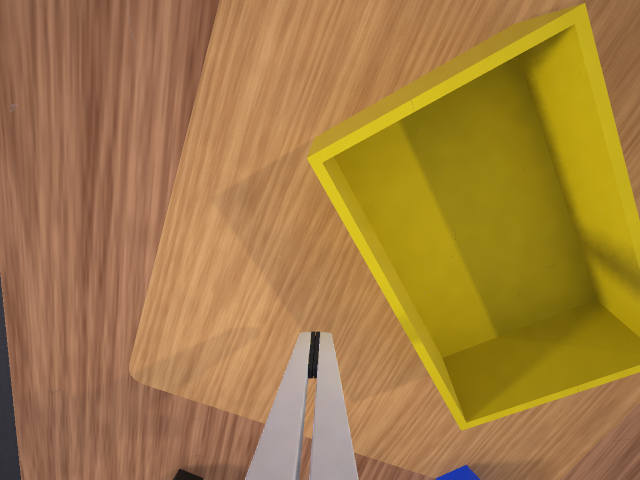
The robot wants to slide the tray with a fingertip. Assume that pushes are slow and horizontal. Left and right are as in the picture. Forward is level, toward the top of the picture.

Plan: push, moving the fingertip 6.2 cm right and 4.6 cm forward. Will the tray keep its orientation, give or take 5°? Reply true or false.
false
